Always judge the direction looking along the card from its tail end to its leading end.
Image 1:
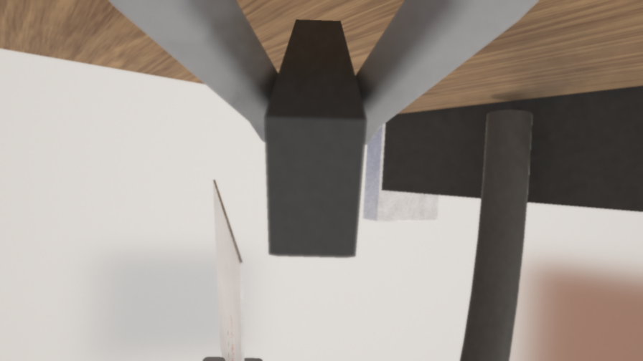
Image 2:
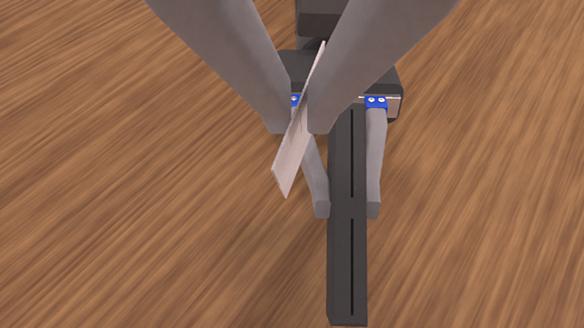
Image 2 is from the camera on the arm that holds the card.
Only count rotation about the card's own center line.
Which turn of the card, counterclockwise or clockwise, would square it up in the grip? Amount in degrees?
20° counterclockwise
